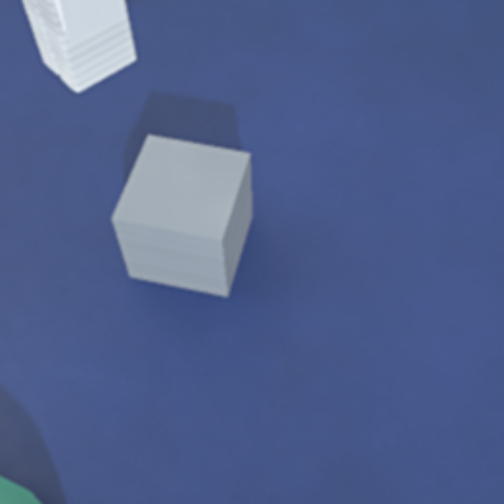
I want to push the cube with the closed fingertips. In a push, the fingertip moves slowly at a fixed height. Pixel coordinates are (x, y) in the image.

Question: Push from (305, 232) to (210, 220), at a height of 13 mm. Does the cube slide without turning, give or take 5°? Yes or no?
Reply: Yes

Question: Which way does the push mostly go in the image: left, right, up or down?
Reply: left
